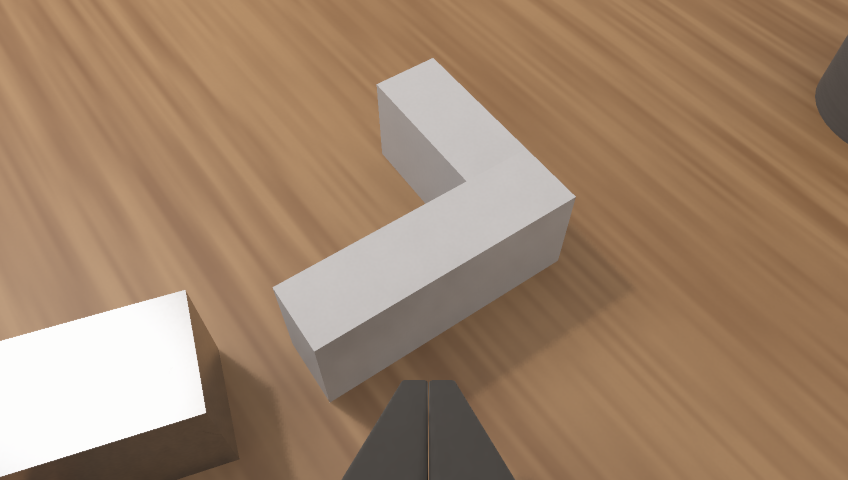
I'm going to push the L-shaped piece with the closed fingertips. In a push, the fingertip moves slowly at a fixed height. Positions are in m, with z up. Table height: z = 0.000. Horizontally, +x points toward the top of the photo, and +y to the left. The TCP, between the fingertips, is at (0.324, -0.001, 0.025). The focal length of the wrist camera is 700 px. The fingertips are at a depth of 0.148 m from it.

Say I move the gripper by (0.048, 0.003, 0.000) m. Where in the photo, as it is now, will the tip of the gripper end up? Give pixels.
(415, 220)

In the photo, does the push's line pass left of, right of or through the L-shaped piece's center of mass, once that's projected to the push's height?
Left of it

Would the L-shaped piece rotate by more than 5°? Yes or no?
Yes

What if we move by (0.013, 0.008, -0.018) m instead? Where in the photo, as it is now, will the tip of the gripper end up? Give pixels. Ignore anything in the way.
(394, 381)

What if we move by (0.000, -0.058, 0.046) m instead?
(794, 293)

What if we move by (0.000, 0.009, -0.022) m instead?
(392, 437)

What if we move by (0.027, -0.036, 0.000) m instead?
(581, 290)
